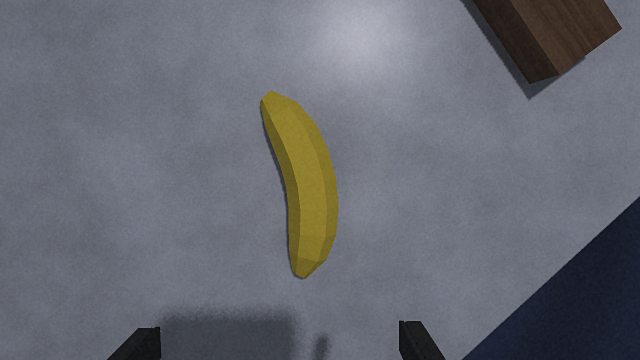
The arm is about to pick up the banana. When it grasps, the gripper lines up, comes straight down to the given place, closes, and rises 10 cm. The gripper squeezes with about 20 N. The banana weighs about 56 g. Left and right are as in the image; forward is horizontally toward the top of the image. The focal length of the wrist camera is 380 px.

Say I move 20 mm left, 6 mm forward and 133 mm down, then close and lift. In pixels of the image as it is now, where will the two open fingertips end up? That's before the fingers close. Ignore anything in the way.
(211, 230) and (320, 228)

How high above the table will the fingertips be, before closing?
9 mm

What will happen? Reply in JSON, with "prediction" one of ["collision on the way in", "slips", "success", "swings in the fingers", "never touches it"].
{"prediction": "collision on the way in"}
